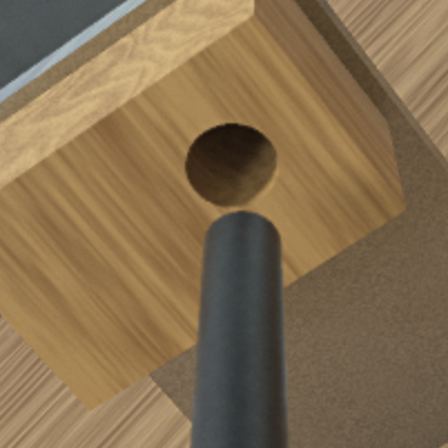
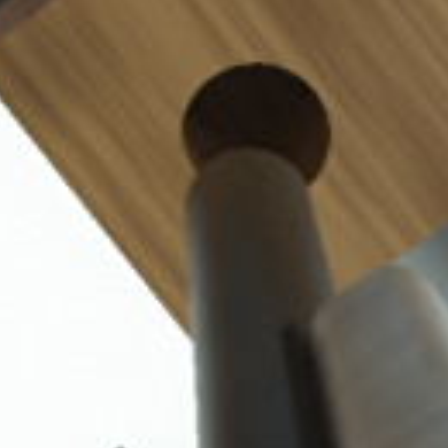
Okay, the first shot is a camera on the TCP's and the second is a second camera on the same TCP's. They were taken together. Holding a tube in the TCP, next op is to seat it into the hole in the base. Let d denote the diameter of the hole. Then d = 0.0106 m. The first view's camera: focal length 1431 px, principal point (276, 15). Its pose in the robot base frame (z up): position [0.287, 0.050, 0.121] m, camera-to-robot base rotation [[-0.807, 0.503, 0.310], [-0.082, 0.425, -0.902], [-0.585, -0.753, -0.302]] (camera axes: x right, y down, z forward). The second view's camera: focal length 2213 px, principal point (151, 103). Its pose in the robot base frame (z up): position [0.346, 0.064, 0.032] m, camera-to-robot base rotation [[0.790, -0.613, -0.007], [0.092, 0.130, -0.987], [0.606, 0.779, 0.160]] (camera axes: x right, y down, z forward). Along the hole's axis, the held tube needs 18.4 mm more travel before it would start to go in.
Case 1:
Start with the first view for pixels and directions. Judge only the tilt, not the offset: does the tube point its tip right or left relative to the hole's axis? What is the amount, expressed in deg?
0°

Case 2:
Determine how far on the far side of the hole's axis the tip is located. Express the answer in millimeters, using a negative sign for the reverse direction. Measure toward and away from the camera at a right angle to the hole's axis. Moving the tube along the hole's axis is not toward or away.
-1

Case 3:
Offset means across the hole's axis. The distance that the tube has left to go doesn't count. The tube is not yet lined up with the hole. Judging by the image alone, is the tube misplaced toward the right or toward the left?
Toward the right

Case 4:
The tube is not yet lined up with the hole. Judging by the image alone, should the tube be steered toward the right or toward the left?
Toward the left
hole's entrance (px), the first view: (232, 166)
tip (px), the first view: (242, 245)
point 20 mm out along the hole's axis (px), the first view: (230, 258)
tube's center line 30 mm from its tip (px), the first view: (239, 435)
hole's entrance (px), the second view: (255, 136)
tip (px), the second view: (247, 210)
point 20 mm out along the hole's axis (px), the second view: (268, 208)
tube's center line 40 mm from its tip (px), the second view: (284, 438)
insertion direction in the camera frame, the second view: [0.01, -0.21, 0.98]
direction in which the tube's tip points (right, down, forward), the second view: [0.00, -0.21, 0.98]
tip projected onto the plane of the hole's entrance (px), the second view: (238, 143)
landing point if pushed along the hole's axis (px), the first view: (242, 162)

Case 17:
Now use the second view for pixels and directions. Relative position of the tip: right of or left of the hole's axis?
left

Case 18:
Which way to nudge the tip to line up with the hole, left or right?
right
